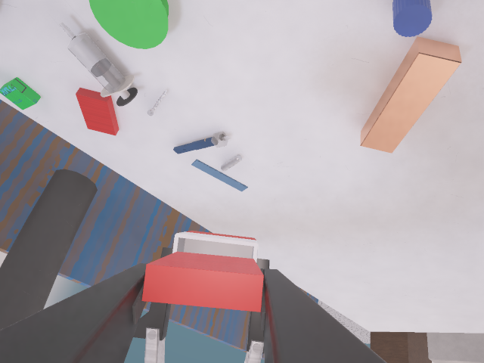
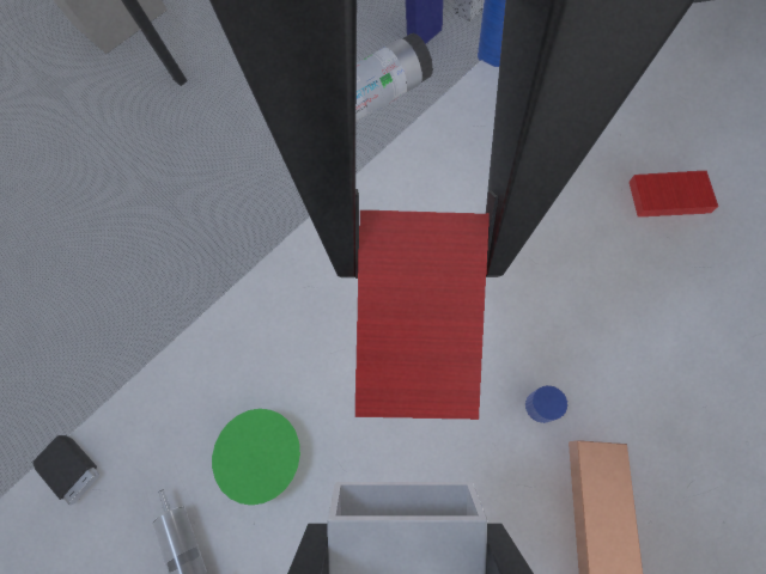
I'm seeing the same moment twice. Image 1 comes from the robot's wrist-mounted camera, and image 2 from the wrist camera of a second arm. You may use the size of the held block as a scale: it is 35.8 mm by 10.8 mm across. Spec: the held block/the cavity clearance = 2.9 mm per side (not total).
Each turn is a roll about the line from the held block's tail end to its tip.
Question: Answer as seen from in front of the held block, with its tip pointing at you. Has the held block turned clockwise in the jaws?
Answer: no

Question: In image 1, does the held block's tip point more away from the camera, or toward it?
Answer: away

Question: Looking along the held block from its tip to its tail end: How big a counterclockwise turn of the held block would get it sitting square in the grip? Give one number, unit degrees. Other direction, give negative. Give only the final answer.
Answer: -3
